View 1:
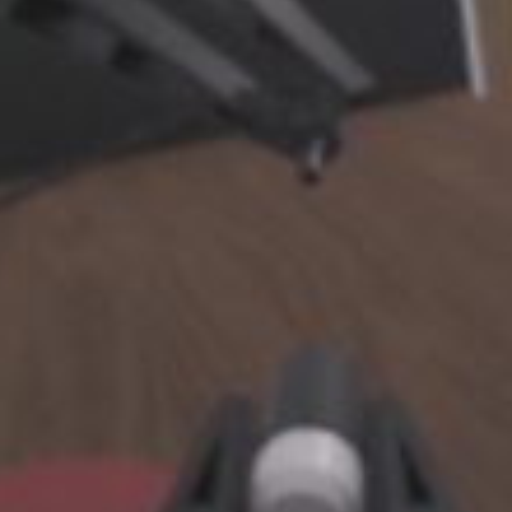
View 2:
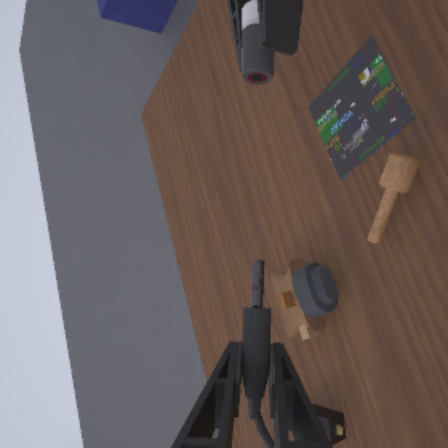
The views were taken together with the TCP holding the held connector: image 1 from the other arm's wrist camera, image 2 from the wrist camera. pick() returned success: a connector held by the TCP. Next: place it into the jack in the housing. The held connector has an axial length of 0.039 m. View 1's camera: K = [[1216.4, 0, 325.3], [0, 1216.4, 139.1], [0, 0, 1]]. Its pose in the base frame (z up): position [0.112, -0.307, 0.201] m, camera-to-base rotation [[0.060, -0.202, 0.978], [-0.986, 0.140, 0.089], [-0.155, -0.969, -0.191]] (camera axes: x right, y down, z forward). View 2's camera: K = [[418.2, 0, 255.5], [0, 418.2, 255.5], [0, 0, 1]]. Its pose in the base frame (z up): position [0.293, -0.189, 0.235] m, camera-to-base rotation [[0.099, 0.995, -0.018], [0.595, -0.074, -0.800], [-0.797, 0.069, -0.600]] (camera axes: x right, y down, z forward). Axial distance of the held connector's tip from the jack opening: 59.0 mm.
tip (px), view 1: (308, 177)
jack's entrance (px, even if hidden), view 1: (319, 386)
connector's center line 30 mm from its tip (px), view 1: (319, 113)
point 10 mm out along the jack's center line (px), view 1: (325, 342)
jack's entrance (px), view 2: (257, 77)
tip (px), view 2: (258, 260)
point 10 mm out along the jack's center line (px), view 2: (257, 107)
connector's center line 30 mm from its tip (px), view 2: (255, 363)
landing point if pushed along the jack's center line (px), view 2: (260, 68)
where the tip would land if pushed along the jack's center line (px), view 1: (268, 370)
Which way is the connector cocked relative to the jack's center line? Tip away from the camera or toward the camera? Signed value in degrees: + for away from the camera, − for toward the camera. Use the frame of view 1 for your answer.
1
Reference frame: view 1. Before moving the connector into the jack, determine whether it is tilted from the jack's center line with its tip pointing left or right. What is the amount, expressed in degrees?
right, 1°
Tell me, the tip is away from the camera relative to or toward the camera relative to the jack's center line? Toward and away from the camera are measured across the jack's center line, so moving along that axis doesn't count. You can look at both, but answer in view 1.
toward
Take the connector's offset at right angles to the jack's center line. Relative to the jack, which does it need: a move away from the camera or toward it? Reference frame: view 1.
away
